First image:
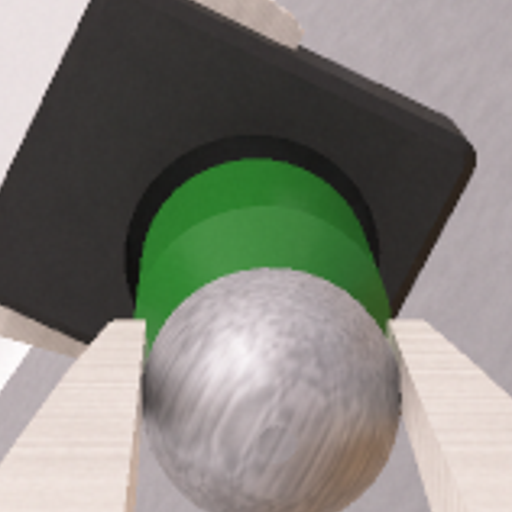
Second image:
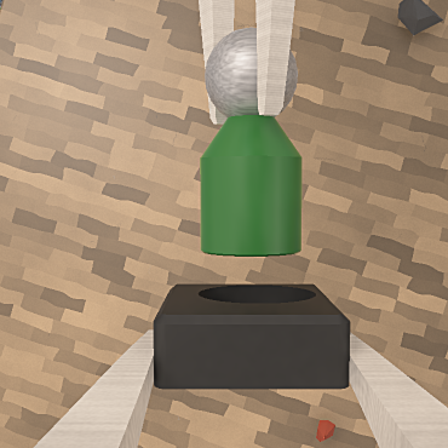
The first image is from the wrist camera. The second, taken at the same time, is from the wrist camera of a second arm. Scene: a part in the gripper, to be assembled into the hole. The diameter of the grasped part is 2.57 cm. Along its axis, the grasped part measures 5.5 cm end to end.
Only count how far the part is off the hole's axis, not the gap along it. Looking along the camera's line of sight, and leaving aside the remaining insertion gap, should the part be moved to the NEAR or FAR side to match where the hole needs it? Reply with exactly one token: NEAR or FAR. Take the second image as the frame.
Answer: FAR
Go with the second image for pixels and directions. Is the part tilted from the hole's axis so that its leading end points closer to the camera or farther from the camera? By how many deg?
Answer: 0°
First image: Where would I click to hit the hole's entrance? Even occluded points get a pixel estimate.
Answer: (252, 259)
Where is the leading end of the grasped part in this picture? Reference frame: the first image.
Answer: (255, 268)
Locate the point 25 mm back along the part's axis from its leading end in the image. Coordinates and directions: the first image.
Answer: (263, 335)
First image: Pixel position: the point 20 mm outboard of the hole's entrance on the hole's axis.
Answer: (258, 307)
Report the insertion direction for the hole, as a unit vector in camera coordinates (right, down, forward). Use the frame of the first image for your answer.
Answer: [0.01, -0.19, 0.98]
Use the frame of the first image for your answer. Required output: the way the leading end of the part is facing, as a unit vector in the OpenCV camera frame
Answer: [0.01, -0.18, 0.98]
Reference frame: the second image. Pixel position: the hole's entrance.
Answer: (256, 293)
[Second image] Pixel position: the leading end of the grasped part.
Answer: (250, 251)
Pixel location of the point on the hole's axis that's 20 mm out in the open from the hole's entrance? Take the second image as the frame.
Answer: (257, 216)
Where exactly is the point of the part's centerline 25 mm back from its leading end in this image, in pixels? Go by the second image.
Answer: (251, 152)
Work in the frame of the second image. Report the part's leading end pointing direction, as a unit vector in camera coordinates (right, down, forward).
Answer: [0.00, 0.99, 0.12]
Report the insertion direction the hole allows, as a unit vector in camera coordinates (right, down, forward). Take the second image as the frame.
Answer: [0.00, 0.99, 0.12]
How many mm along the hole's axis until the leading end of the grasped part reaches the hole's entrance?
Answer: 10.9 mm
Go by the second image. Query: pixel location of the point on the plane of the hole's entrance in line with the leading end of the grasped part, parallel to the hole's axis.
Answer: (250, 293)
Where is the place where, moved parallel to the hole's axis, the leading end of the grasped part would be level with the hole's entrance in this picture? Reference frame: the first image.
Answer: (251, 244)
